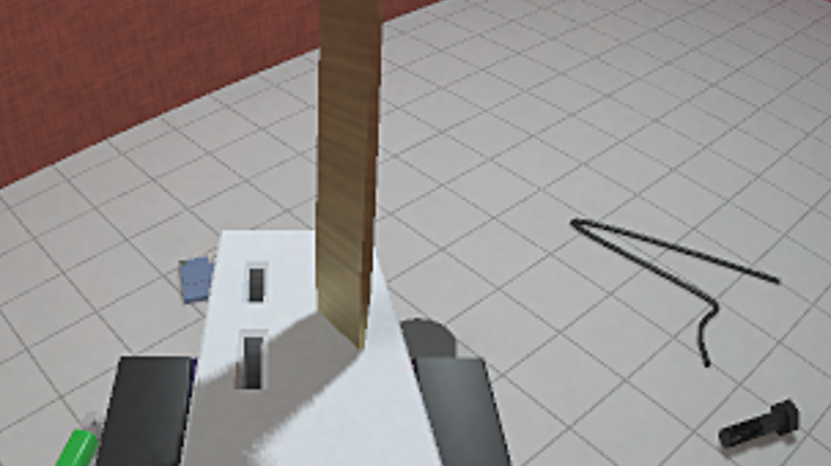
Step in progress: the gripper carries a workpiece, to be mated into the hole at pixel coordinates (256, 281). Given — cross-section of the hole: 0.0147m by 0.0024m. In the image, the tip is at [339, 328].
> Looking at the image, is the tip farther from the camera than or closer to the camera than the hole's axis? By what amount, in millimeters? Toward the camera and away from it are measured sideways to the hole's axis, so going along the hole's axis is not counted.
closer, 16.5 mm

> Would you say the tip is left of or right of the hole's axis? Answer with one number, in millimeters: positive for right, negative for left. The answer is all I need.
+11.8

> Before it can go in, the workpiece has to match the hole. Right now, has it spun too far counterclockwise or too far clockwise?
counterclockwise

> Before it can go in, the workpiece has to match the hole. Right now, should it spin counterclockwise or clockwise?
clockwise

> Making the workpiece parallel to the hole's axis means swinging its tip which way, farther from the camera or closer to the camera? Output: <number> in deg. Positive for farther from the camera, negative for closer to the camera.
0

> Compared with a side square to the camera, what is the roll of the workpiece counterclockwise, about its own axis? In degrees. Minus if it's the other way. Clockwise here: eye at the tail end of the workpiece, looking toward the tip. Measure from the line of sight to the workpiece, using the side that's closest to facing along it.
+26
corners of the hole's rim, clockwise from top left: [249, 263], [264, 263], [263, 300], [247, 300]
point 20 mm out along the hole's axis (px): [256, 150]
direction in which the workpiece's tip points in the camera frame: [0.00, 0.91, 0.41]
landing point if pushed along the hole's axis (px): [339, 329]
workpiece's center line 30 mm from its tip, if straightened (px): [347, 102]
